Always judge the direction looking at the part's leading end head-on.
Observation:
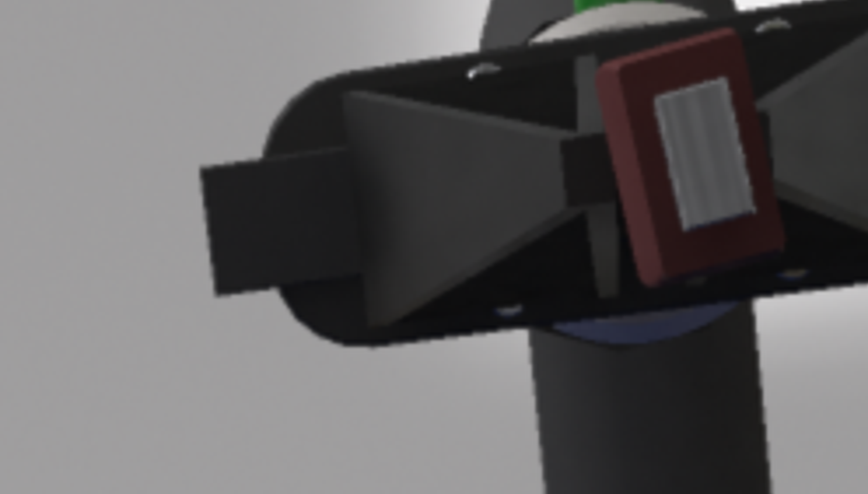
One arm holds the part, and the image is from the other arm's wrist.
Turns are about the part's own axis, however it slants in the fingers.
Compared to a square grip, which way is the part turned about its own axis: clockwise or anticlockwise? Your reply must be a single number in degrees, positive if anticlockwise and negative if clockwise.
+7

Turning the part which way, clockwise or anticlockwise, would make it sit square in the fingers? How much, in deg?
7° clockwise
